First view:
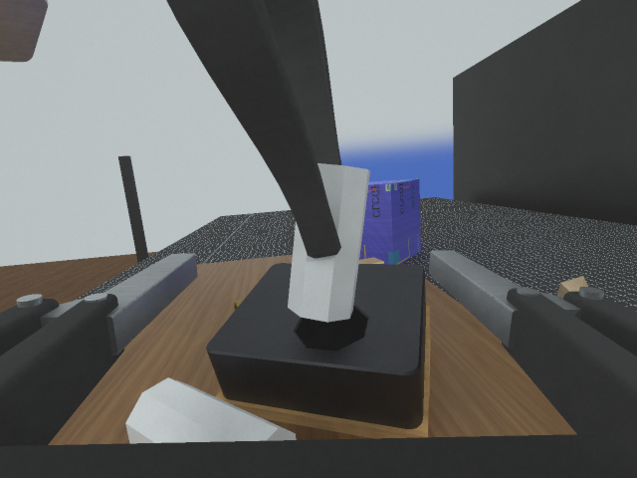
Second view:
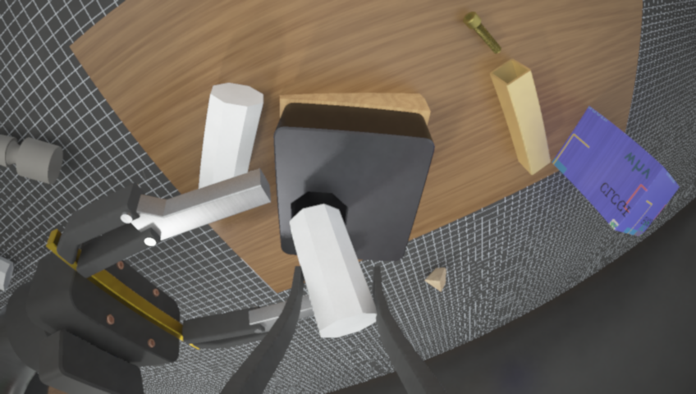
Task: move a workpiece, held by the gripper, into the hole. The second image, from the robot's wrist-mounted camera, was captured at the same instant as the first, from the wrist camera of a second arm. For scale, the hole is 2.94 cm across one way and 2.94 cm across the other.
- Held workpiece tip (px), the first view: (320, 308)
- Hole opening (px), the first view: (331, 324)
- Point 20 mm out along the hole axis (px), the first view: (324, 284)
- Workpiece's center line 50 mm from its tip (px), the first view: (334, 187)
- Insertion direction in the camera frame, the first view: [0.15, 0.90, 0.40]
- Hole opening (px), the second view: (319, 214)
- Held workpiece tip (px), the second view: (314, 221)
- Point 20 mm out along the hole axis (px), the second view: (316, 241)
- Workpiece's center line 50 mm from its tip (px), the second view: (343, 310)
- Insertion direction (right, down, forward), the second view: [0.01, -0.64, 0.76]
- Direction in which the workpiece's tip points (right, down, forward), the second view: [-0.30, -0.74, 0.59]
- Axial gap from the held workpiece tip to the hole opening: 9.0 mm
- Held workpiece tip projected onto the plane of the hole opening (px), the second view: (316, 209)
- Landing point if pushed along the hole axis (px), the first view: (324, 325)

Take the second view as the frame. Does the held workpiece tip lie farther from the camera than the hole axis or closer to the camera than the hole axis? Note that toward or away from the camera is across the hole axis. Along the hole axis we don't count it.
Closer

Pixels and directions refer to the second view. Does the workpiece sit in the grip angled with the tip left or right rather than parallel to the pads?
Left

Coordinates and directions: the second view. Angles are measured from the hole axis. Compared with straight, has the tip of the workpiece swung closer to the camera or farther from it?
closer

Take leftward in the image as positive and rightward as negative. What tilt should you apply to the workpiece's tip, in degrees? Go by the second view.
-20°

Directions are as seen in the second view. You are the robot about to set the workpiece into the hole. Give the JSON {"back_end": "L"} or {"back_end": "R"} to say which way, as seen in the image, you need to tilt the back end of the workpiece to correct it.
{"back_end": "L"}

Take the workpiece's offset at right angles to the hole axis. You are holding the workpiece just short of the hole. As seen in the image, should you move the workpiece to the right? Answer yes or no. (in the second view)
Yes

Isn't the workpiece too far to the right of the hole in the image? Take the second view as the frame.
No

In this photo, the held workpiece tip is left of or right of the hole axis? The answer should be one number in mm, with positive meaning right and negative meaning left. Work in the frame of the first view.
-3.3

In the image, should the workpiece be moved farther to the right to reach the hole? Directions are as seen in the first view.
Yes
